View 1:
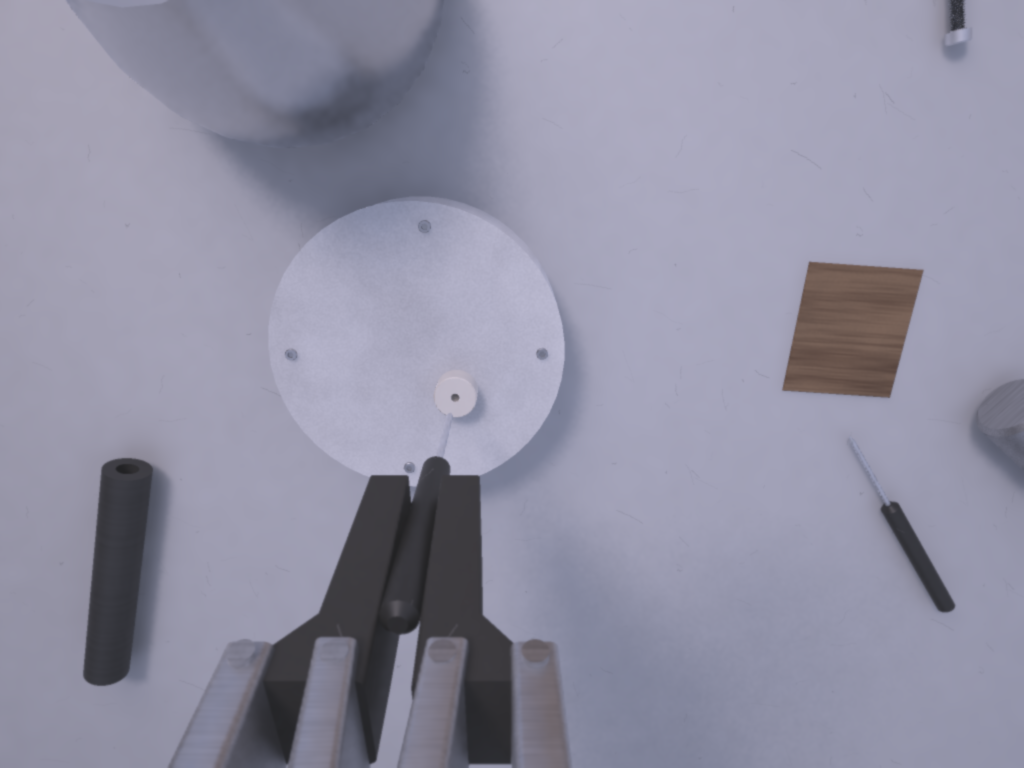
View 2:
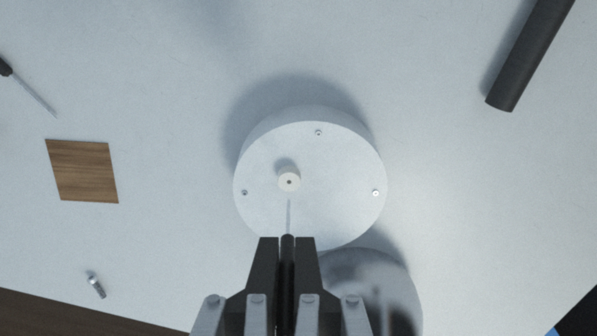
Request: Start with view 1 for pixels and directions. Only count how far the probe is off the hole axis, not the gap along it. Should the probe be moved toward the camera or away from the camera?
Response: away from the camera
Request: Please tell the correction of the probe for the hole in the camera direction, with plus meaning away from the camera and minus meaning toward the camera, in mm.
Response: +1.0 mm
